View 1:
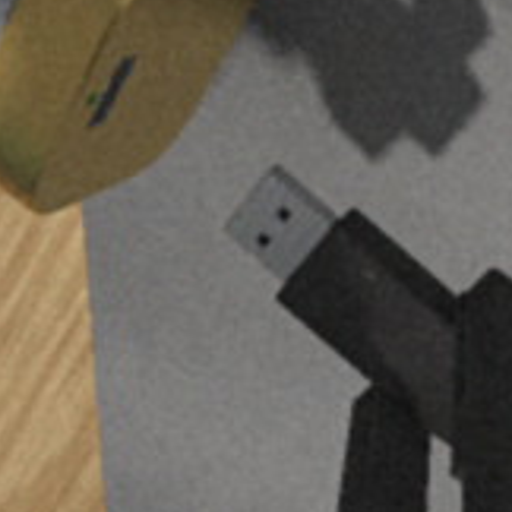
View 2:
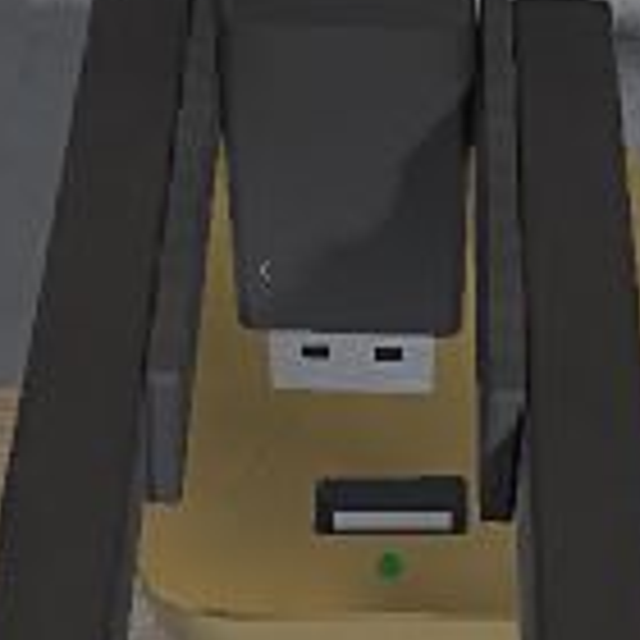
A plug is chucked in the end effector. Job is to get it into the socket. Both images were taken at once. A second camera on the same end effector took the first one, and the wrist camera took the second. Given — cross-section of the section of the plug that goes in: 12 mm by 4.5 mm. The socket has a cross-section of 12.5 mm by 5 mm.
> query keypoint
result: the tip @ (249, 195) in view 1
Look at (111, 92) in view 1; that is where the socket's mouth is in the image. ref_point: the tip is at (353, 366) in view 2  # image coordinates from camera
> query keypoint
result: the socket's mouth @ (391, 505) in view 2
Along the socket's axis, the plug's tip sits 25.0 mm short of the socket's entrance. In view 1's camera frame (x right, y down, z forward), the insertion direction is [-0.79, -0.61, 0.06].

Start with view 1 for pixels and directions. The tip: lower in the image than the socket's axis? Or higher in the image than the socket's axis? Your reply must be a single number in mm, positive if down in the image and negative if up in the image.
-0.2

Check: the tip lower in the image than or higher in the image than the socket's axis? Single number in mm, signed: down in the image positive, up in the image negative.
-0.2

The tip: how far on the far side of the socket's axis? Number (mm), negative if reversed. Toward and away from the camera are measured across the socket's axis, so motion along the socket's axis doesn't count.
-0.1
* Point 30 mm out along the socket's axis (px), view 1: (275, 218)
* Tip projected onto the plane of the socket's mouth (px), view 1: (112, 90)
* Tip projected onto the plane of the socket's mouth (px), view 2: (388, 505)
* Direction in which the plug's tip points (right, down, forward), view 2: [0.05, 0.64, 0.77]
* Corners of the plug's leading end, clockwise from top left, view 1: (266, 170), (277, 161), (232, 219), (220, 229)

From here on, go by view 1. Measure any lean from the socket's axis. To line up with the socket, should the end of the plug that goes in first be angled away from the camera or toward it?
away

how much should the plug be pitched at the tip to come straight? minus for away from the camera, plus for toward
-6.4°

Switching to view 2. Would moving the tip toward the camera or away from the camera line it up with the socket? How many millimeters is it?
Toward, 0.1 mm
